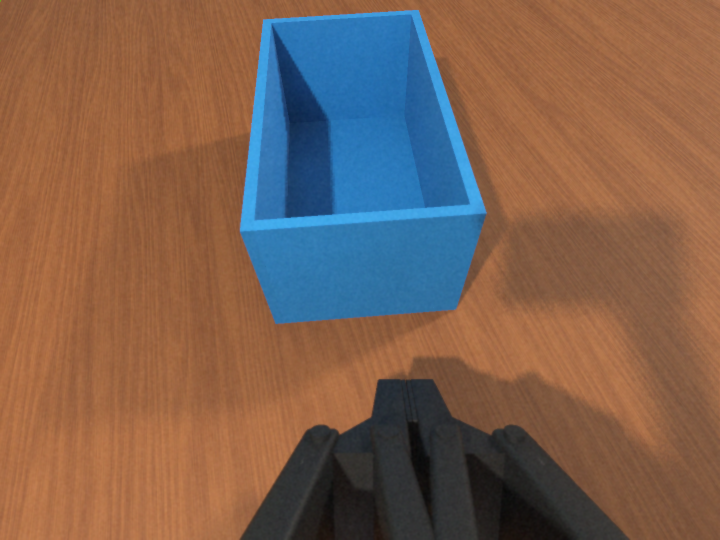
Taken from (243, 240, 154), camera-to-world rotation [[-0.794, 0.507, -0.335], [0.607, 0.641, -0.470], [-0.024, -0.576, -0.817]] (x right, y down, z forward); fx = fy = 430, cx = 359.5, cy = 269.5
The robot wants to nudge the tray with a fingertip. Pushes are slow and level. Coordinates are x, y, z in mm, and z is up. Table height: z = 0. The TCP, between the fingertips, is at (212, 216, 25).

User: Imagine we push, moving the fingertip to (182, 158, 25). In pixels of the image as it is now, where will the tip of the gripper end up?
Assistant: (365, 244)

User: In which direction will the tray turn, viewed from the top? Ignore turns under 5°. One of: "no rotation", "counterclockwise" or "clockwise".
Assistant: no rotation

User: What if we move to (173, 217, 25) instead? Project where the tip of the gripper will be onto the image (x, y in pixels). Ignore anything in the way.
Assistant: (498, 343)

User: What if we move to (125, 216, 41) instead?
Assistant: (606, 239)

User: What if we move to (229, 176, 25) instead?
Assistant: (284, 351)
